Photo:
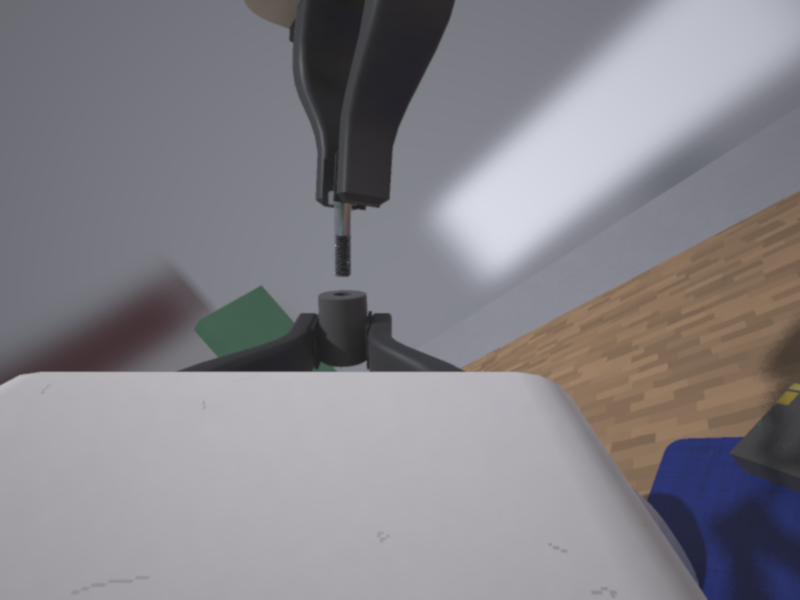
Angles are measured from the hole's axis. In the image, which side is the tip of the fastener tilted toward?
Left
